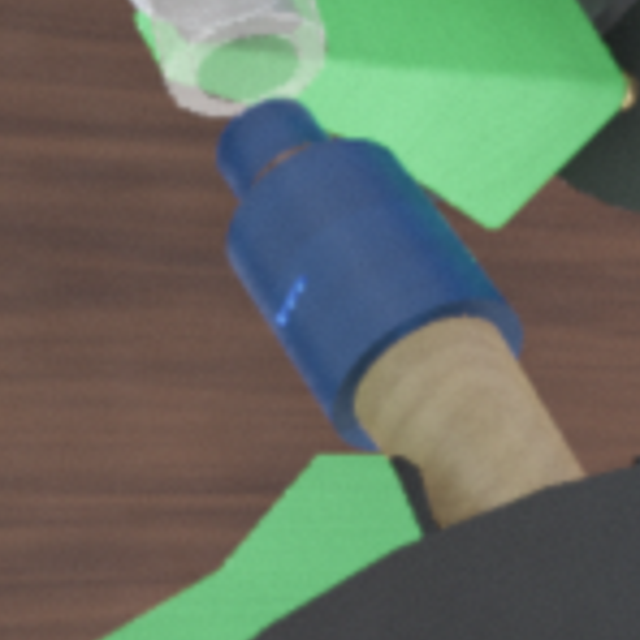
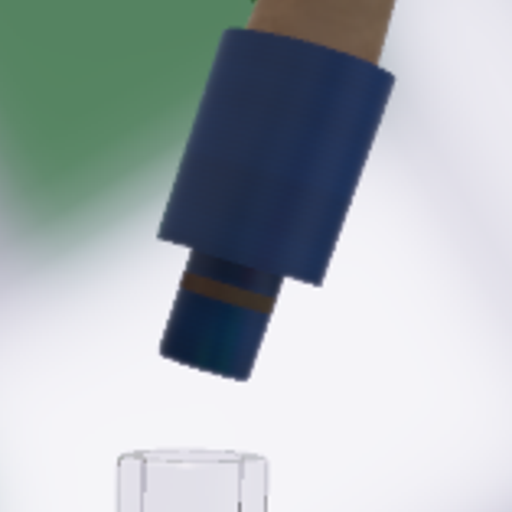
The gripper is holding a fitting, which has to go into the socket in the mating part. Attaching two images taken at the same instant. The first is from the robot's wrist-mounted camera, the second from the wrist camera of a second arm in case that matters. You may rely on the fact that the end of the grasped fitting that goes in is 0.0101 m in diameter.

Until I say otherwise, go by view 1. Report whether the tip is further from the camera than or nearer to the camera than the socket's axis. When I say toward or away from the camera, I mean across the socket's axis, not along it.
Nearer
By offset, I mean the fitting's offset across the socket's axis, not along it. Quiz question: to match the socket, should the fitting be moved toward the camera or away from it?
Away from it
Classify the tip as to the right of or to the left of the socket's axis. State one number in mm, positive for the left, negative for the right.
0
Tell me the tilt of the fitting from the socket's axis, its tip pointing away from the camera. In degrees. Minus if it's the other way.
9.9
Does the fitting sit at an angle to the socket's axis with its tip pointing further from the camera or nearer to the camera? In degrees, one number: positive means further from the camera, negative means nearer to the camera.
9.9
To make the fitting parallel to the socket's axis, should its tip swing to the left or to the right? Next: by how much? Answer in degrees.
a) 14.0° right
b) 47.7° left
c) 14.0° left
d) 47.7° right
a
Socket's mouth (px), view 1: (248, 69)
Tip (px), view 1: (263, 138)
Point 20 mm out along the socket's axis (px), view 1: (296, 242)
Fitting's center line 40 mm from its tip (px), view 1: (474, 443)
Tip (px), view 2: (202, 368)
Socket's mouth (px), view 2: (192, 455)
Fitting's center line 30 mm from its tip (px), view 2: (300, 79)
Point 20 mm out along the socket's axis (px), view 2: (198, 261)
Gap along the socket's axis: 9 mm
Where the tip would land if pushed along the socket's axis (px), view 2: (199, 454)
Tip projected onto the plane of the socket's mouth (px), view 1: (242, 61)
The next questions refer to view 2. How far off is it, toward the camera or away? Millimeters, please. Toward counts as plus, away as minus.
-1 mm
